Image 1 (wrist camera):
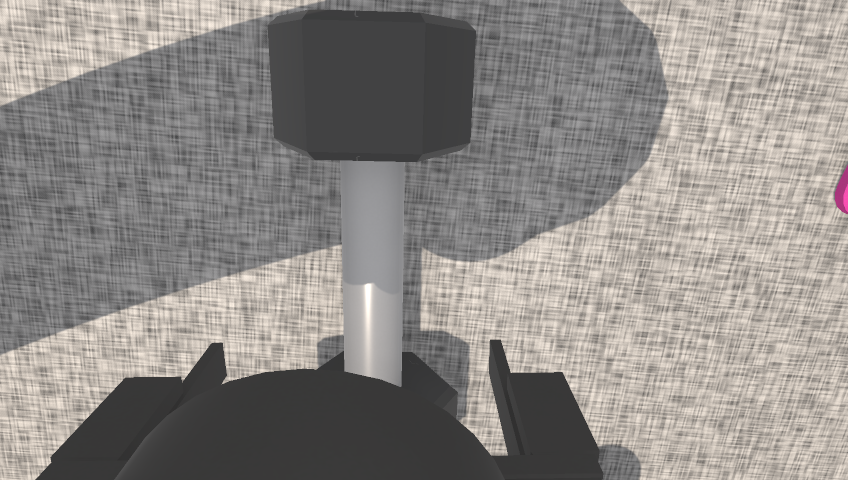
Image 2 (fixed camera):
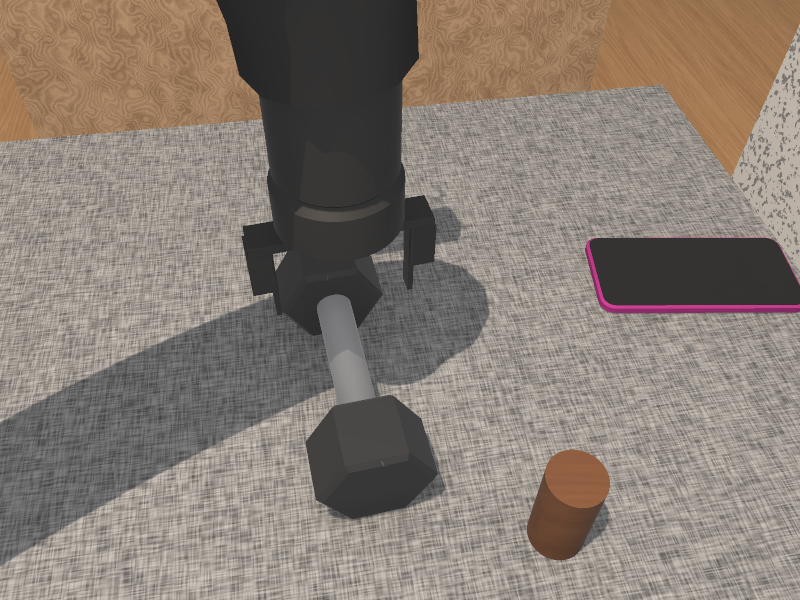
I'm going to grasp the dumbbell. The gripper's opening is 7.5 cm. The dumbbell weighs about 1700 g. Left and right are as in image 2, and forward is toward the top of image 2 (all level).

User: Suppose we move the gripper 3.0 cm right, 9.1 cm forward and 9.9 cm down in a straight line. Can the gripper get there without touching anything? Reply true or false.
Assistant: false
